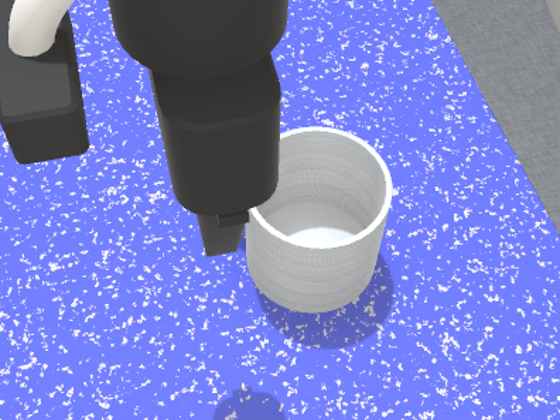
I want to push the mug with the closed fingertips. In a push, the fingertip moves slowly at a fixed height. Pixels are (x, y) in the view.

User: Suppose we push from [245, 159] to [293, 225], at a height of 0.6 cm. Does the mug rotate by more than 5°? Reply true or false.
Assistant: false

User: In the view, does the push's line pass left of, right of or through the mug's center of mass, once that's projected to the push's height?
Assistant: Through it

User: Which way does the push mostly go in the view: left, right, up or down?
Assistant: down
